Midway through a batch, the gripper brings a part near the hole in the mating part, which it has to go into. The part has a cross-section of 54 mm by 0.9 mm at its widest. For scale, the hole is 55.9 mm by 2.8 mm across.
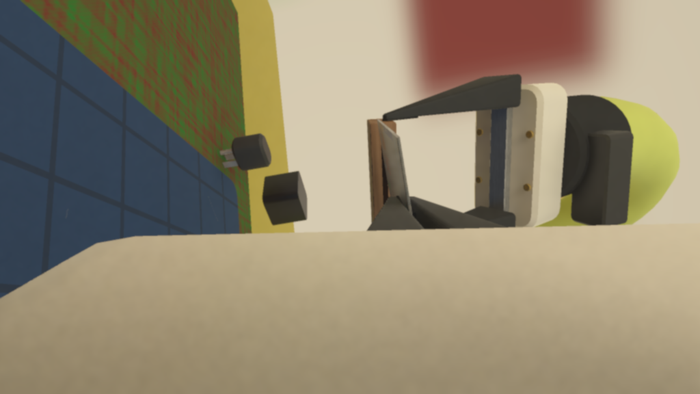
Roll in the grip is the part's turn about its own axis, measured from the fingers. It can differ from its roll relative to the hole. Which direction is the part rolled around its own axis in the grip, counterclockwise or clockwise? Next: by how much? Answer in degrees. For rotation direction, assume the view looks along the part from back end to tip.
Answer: 9 deg counterclockwise
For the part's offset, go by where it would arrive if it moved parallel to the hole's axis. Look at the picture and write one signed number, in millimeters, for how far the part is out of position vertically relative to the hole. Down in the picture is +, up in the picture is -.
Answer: -8.5 mm
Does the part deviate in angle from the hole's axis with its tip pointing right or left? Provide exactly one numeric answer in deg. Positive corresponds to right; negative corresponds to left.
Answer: 0
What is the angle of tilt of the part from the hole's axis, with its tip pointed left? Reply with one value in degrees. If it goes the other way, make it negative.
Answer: 0
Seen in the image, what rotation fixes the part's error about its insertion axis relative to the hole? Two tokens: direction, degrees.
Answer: clockwise 8
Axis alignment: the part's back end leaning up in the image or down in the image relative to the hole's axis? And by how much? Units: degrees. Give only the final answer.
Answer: 0 deg
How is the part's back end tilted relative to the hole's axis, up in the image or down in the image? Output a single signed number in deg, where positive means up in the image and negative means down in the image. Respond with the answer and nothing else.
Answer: 0
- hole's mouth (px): [385, 188]
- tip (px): [387, 174]
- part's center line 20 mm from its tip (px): [391, 182]
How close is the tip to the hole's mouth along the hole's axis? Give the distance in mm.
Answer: Unclear from nearly end-on: about 0 to 21 mm. A look from the side would help.
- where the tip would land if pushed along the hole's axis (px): [386, 171]
